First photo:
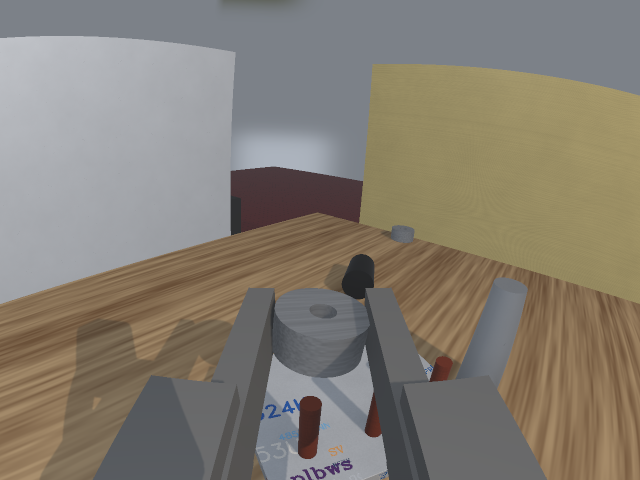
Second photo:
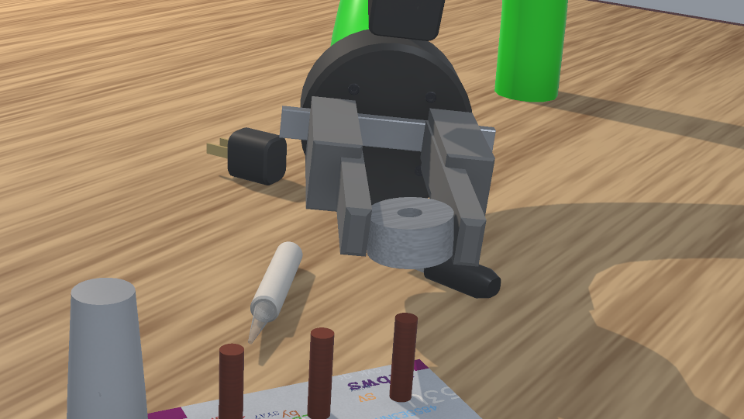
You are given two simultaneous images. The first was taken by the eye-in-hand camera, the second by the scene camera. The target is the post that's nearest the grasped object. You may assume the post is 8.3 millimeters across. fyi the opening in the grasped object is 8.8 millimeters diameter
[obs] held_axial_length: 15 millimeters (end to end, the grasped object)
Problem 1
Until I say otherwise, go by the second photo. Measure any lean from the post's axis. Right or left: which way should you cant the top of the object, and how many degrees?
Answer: Right, 4 degrees
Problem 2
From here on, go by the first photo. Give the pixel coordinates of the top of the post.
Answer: [310, 403]
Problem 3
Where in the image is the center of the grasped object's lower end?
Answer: [316, 347]
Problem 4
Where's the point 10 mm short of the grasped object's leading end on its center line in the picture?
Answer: [321, 323]
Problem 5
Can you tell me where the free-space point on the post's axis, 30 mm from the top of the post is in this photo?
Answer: [315, 340]
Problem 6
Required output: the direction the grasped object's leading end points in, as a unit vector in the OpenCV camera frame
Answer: [-0.14, 0.93, 0.33]
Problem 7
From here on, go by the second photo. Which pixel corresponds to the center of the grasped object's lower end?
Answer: [410, 251]
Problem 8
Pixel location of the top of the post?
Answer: [406, 317]
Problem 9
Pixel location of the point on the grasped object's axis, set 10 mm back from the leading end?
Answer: [409, 225]
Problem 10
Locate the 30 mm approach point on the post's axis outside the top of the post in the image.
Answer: [412, 241]
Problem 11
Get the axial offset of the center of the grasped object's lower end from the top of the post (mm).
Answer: 26.5
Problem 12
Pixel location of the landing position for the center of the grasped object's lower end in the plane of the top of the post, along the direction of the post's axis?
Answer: [404, 319]
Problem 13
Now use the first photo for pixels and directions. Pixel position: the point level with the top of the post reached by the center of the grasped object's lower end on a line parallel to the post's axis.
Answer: [312, 401]
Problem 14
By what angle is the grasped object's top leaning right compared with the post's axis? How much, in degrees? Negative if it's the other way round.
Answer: 4
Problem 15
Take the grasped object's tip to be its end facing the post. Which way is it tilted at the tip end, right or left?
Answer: left
